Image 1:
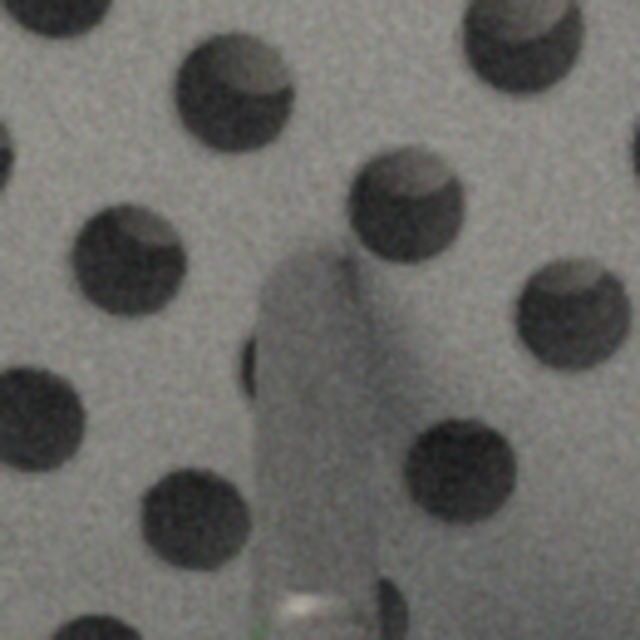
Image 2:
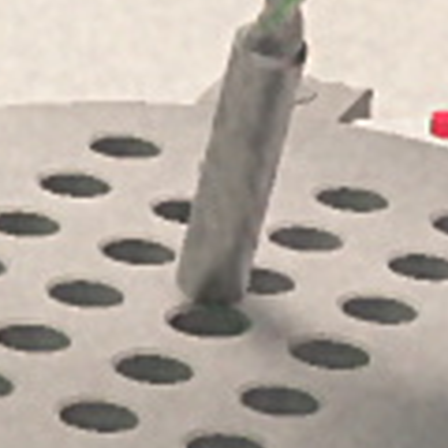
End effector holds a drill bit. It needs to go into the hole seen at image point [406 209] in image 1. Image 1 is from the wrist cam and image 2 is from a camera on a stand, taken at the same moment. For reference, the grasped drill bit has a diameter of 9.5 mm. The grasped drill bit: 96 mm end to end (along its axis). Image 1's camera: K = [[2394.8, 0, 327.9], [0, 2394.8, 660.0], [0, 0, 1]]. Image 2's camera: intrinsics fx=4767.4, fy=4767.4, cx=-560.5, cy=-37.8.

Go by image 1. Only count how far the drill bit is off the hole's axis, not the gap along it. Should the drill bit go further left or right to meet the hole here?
right
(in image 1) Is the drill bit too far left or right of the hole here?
left
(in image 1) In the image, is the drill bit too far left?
Yes
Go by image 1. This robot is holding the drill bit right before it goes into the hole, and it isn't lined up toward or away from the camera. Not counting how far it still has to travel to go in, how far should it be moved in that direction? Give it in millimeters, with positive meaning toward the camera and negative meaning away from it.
+7.7 mm
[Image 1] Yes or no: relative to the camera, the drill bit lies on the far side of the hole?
Yes
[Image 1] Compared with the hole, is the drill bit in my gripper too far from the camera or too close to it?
It's too far from the camera.
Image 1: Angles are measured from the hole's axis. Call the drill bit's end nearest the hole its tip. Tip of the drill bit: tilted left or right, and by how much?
Left by 6°
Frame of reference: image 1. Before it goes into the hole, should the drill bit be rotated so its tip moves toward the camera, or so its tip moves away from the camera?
It should be rotated so its tip moves away from the camera.
